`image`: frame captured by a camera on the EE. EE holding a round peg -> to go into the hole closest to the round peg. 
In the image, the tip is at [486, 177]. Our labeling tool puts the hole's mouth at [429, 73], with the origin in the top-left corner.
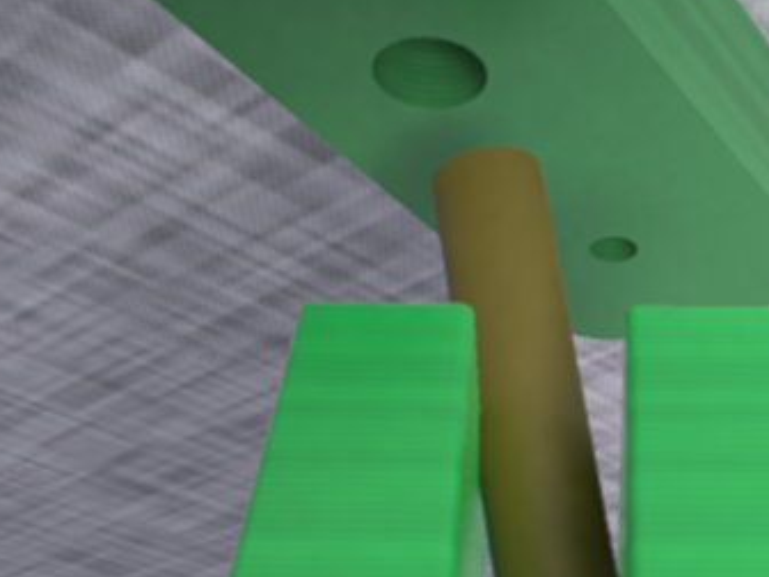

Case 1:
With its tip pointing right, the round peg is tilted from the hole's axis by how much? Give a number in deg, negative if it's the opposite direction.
-10.3

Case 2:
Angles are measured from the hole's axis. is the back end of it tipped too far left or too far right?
right

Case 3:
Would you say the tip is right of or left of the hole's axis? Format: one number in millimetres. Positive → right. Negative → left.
3.8

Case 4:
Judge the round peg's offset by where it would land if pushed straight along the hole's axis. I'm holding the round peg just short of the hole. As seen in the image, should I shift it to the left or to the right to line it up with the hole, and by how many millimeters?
To the left, 3.8 mm

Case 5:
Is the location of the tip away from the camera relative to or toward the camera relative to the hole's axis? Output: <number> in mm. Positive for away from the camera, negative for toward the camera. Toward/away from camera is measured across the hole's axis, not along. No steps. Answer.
0.2
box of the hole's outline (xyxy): [371, 37, 487, 108]
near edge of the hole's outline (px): [430, 37]
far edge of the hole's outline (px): [429, 108]
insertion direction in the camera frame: [0.00, -0.91, 0.41]
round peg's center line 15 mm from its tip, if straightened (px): [477, 397]
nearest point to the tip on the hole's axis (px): [424, 172]
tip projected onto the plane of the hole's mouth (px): [490, 79]
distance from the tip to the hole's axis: 3.8 mm
